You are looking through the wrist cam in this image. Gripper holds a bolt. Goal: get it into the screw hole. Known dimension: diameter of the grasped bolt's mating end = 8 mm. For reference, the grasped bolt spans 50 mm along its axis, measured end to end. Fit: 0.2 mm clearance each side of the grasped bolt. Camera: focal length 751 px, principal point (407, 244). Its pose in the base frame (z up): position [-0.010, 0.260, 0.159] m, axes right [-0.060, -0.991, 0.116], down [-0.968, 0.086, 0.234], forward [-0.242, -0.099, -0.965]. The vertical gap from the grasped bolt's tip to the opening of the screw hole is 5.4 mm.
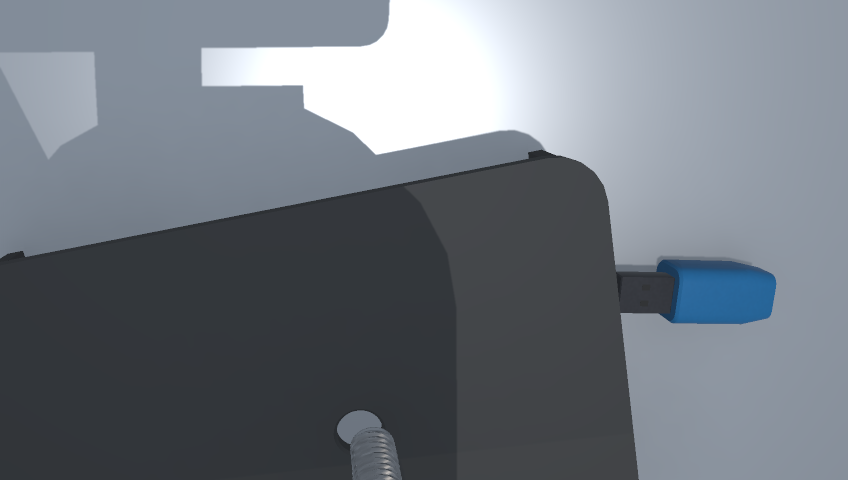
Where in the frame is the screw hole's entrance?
(359, 433)
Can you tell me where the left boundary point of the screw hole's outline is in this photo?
(336, 436)
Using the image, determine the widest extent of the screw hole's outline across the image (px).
46
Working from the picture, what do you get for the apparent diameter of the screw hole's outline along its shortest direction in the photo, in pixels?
42
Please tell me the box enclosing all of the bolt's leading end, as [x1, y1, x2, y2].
[350, 426, 394, 463]
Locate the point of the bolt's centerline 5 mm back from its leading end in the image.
(374, 462)
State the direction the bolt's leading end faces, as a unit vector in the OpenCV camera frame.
[-0.13, -0.34, 0.93]
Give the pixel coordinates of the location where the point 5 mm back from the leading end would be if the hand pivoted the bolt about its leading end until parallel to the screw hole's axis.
(374, 459)
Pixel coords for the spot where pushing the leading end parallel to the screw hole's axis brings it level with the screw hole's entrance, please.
(370, 430)
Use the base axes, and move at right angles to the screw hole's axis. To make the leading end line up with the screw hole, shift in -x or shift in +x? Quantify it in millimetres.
0.3 mm -x
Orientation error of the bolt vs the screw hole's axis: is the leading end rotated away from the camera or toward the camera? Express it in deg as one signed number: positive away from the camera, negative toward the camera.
-6
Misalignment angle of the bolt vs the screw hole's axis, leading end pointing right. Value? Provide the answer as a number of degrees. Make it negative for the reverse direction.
0
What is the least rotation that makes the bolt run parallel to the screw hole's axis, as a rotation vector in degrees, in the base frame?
[0, 6, 0]
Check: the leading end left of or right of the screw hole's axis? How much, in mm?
1.9 mm right
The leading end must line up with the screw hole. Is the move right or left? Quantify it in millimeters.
1.9 mm left
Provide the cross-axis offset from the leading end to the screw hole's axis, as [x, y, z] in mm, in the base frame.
[-0.3, 1.9, 0.0]
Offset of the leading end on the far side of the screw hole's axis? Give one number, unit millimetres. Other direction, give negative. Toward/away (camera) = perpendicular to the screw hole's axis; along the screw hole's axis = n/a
-0.2
